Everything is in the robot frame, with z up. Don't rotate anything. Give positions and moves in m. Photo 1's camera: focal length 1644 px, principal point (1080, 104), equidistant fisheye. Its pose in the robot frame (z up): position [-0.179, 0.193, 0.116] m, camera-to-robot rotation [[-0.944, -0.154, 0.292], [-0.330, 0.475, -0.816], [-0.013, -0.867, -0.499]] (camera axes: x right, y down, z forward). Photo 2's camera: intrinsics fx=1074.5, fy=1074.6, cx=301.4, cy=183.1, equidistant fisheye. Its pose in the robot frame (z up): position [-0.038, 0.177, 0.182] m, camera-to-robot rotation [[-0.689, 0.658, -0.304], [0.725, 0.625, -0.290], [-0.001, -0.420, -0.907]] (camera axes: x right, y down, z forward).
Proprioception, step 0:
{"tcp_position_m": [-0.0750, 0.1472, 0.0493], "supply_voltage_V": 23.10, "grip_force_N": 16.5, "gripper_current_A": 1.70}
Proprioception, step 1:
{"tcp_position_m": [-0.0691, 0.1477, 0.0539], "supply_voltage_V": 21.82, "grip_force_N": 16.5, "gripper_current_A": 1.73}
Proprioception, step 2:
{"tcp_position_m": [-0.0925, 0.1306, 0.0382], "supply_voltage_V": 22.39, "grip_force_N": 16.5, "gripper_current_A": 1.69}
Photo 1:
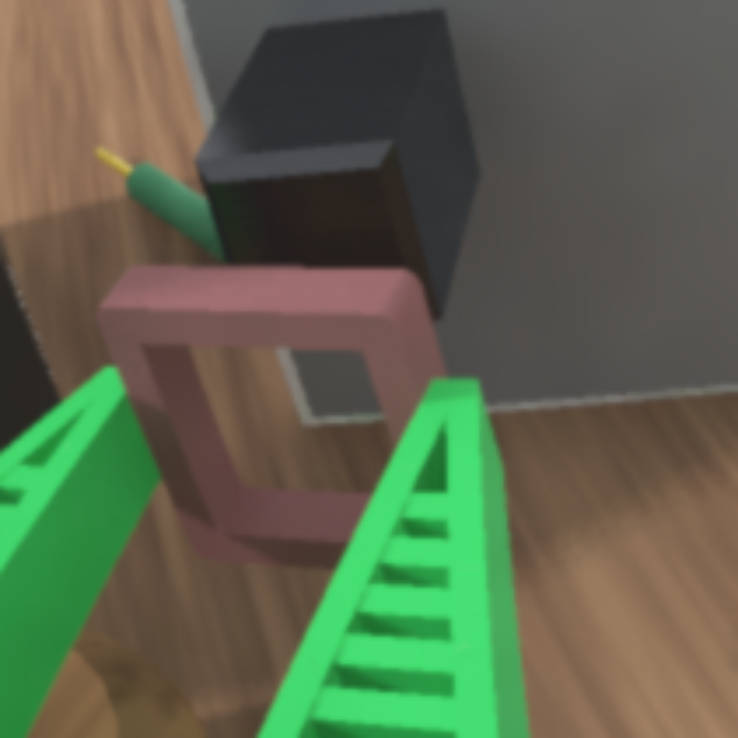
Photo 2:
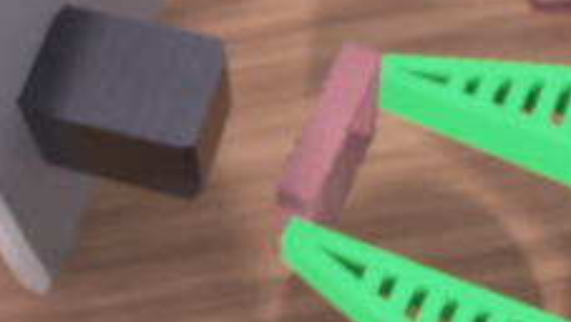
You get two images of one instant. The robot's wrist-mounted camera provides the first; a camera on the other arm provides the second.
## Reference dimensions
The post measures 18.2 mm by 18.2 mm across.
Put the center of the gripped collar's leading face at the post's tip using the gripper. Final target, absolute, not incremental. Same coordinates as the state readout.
[-0.0842, 0.1188, 0.0427]

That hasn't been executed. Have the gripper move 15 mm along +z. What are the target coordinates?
[-0.0925, 0.1306, 0.0532]

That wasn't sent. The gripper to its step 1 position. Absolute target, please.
[-0.0691, 0.1477, 0.0539]
